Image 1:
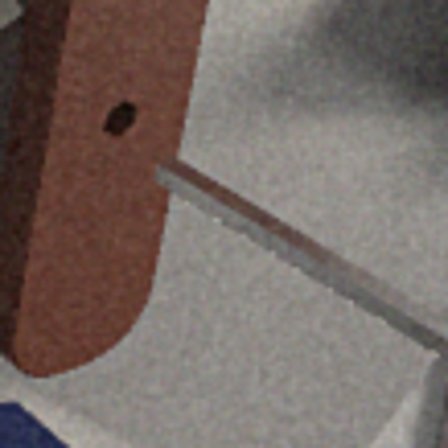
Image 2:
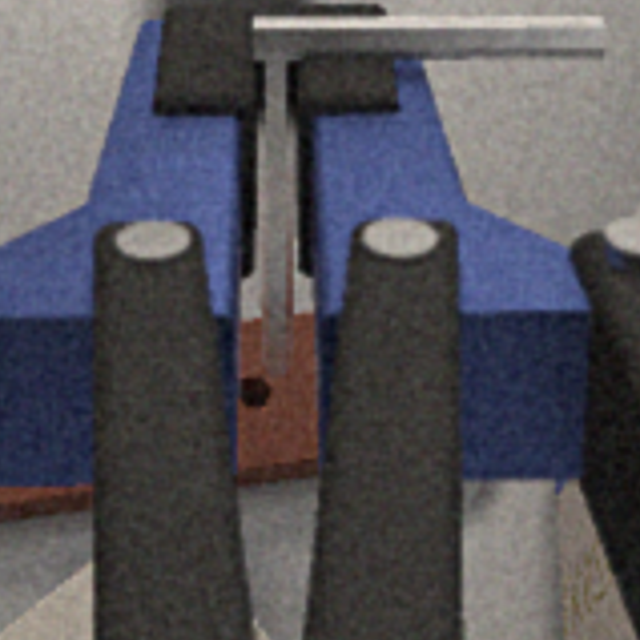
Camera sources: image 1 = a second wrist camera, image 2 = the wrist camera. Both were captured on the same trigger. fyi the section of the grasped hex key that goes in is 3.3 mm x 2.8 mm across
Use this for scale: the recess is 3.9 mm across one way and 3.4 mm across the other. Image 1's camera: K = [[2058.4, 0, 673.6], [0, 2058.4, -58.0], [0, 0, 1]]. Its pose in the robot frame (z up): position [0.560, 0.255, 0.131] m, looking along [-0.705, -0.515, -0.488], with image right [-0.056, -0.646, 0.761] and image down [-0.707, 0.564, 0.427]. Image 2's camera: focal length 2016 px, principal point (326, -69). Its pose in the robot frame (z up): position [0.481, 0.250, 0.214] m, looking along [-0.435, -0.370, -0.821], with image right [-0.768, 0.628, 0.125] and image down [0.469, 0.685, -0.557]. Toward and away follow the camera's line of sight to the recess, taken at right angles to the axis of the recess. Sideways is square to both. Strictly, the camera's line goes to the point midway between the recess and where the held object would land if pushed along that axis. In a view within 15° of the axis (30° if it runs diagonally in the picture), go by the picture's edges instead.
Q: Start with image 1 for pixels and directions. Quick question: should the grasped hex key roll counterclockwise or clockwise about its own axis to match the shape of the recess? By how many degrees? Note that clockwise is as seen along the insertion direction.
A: Unclear from this view: probably between 13.0° clockwise and 21.0° counterclockwise. A closer look or another angle would help.
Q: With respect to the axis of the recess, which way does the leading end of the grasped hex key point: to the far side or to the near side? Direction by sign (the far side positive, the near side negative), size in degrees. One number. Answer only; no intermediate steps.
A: 5.0
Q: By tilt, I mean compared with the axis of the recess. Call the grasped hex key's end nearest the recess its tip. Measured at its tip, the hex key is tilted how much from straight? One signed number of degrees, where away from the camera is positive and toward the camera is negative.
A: +5.0°
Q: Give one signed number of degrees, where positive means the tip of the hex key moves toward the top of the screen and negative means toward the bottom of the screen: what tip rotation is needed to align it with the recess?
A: 4.1
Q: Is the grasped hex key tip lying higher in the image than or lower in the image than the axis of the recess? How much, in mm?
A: 1.2 mm lower
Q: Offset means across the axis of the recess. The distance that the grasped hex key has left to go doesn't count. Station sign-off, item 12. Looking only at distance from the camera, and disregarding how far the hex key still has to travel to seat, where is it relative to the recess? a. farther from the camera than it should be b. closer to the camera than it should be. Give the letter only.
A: a
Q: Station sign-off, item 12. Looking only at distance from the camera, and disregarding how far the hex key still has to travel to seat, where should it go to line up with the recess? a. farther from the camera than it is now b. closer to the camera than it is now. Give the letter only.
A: b
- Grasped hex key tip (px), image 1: (166, 170)
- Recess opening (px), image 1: (120, 119)
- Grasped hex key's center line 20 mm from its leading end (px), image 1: (313, 259)
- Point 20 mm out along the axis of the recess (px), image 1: (262, 225)
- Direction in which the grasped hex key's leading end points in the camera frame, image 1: [-0.77, -0.33, 0.54]
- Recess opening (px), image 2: (254, 392)
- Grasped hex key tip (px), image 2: (277, 363)
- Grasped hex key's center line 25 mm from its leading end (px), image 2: (276, 273)
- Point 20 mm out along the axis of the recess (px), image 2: (273, 319)
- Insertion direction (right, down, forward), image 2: [-0.12, 0.56, 0.82]
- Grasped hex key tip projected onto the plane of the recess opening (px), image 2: (270, 386)
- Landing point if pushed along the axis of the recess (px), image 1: (120, 136)
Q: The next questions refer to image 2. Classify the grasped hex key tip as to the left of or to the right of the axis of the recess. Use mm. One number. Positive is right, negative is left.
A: 1.6
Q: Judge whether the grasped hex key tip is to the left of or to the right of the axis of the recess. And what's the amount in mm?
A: 1.6 mm right
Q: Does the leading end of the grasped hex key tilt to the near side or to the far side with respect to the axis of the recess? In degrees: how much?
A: 3.6° to the far side
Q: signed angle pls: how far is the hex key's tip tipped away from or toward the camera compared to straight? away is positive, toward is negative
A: +3.6°
